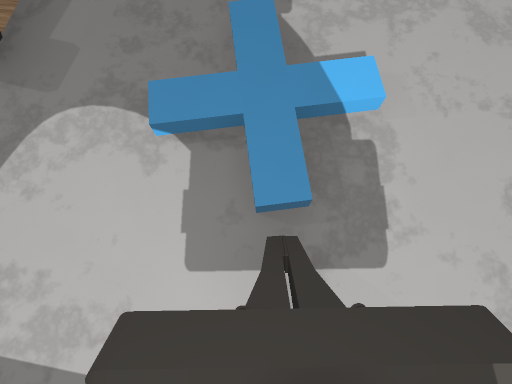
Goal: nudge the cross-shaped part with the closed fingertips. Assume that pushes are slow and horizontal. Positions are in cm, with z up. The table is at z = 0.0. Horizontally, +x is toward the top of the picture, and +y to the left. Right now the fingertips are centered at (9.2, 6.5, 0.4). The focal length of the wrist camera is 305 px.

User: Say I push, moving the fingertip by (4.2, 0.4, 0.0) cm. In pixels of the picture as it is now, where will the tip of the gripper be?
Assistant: (272, 169)

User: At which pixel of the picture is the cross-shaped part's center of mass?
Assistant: (265, 95)

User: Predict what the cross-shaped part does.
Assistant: It slides along with almost no turn.
